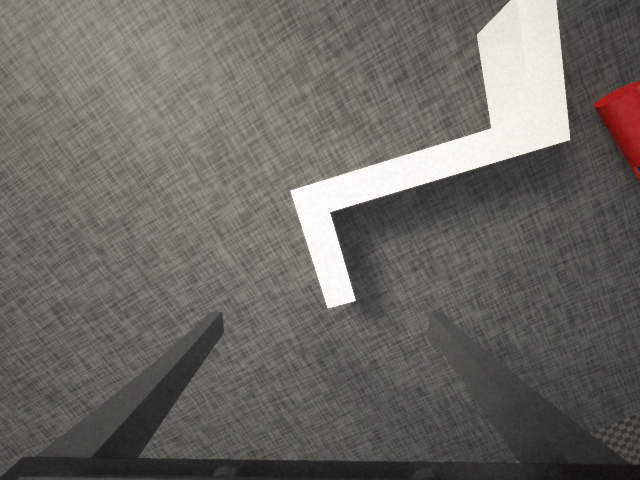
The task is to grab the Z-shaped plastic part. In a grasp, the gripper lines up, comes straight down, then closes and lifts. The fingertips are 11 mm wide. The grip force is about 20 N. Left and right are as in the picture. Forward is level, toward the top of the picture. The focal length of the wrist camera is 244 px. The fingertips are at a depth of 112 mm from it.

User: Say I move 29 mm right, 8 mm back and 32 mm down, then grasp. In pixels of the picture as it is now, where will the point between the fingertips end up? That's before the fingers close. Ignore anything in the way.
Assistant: (374, 306)

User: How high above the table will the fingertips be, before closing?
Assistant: 15 mm

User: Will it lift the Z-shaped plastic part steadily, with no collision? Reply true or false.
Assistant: false

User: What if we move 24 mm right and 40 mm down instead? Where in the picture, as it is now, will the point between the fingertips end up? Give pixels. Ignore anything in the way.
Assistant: (364, 288)

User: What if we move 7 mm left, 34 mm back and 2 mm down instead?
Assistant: (311, 383)
